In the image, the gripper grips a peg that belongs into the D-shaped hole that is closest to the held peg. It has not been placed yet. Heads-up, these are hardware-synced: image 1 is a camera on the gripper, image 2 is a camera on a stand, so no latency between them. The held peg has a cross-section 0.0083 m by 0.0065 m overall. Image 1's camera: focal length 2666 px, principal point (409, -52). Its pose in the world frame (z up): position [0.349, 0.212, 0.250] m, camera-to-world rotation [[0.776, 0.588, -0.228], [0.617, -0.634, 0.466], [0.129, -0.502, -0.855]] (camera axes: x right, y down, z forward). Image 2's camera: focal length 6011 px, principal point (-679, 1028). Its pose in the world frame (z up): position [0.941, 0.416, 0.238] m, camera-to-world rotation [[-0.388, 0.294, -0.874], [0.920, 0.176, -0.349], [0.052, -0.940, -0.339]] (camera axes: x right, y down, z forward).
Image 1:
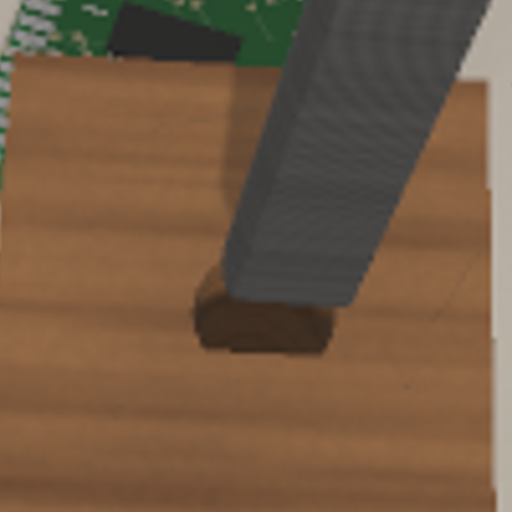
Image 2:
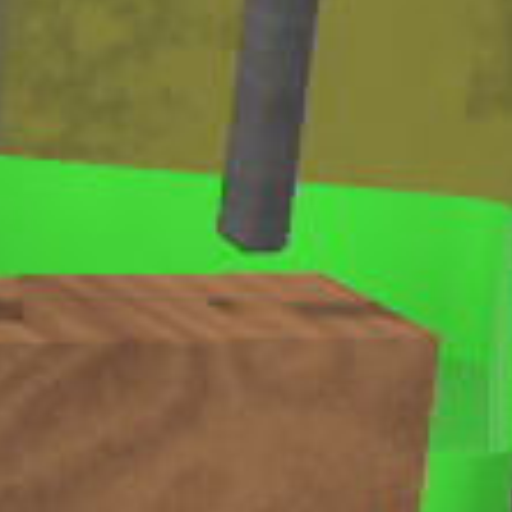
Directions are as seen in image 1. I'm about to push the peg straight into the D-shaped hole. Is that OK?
No. Tilt the peg's tail end 3.6° left, pivoting on its bottom. Move the peg 0.001 m left. Then push it straight in.

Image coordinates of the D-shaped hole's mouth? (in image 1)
(264, 314)

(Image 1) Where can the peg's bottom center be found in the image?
(290, 269)

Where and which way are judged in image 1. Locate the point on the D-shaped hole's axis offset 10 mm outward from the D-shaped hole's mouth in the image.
(278, 247)

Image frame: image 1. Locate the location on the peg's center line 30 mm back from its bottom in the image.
(384, 32)

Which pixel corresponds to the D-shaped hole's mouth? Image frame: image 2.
(238, 307)

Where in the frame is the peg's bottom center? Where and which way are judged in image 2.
(248, 244)

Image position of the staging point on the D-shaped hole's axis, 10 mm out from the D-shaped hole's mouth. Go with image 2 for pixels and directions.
(248, 216)

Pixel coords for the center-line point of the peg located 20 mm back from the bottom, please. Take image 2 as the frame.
(271, 61)

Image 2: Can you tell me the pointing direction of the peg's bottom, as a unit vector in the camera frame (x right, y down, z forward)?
[-0.06, 0.92, 0.40]

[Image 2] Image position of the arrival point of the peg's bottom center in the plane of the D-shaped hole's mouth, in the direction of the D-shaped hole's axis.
(241, 309)

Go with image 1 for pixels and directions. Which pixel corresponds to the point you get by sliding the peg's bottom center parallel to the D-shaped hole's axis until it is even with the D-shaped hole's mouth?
(279, 316)
